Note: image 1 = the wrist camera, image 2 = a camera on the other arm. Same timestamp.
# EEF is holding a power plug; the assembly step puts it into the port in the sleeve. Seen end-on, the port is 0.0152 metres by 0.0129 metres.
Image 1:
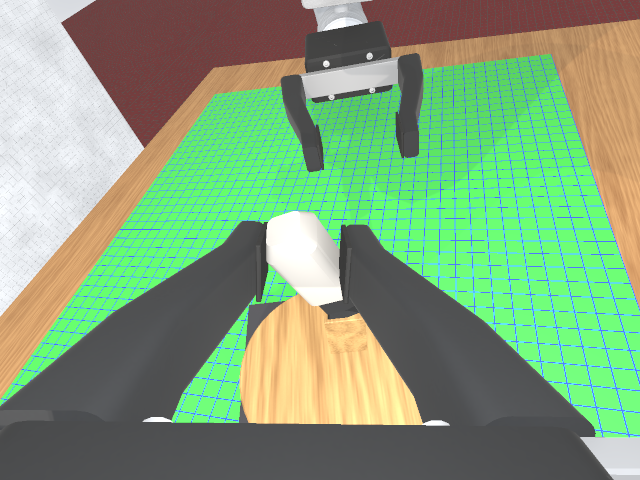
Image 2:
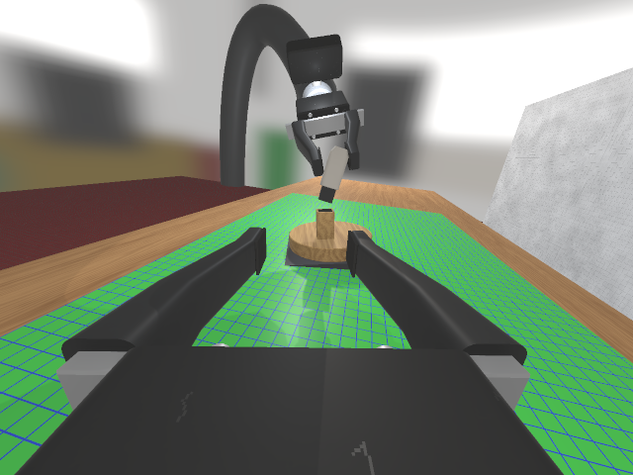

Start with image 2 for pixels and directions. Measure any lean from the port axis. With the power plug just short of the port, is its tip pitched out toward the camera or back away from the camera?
Out toward the camera
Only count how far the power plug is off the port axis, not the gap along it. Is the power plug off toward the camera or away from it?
away
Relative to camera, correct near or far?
Near
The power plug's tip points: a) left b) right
a
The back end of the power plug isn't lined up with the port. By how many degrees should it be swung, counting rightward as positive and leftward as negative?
-17°
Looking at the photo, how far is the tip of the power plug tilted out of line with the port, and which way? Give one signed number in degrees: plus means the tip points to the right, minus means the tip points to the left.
-17°
